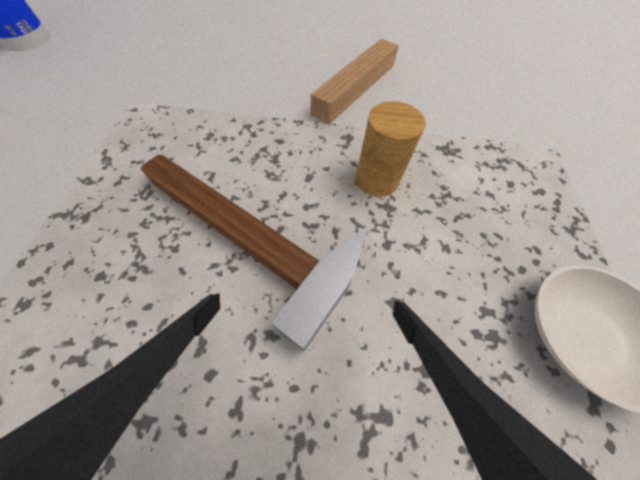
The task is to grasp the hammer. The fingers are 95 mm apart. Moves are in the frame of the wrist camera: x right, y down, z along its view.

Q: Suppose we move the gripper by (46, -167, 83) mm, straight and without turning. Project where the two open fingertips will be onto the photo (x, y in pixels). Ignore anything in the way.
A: (310, 85) and (419, 91)

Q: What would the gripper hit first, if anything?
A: The cylinder
